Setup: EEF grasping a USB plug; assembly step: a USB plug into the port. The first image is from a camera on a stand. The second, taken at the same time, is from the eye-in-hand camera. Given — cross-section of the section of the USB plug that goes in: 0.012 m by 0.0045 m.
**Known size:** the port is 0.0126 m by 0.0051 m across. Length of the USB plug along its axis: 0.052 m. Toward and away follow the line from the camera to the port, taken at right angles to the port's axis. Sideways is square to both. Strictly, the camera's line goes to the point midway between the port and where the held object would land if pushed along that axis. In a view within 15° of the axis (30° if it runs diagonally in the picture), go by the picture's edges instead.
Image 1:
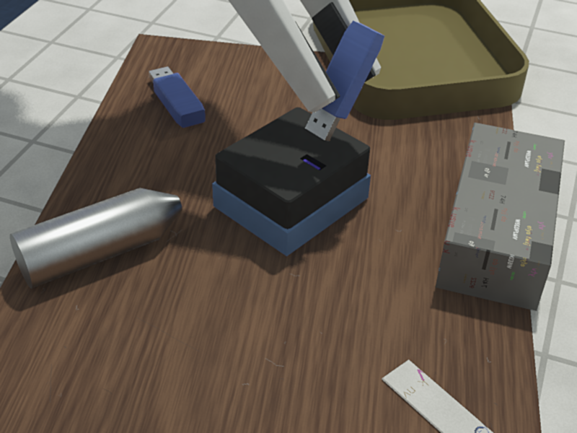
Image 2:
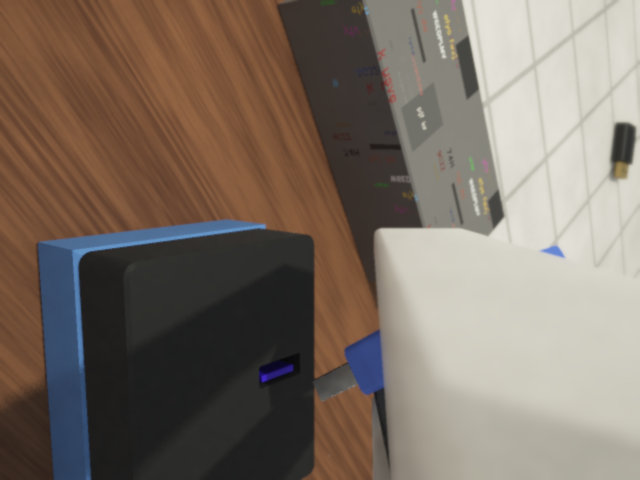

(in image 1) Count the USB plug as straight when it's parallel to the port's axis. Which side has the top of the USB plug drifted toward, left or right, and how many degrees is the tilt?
Right, 22°

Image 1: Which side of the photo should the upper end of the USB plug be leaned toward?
The left.

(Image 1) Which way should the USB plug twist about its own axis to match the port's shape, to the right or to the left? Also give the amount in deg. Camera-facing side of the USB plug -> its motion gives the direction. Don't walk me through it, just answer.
0°

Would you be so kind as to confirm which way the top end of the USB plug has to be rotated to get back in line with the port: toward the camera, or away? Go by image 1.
Toward

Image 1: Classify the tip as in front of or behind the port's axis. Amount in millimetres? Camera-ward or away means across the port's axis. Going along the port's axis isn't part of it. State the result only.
behind, 0.3 mm
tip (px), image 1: [316, 134]
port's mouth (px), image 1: [313, 162]
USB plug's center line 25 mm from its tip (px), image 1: [341, 84]
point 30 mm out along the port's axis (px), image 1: [316, 108]
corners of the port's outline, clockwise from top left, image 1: [299, 158], [306, 153], [326, 165], [319, 170]
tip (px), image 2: [334, 383]
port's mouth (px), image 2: [280, 370]
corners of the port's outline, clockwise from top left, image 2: [258, 366], [300, 352], [300, 373], [259, 389]
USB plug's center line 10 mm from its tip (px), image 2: [368, 366]
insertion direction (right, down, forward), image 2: [-0.74, -0.10, 0.66]
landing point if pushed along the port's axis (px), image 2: [282, 365]
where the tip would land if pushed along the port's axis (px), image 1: [315, 161]
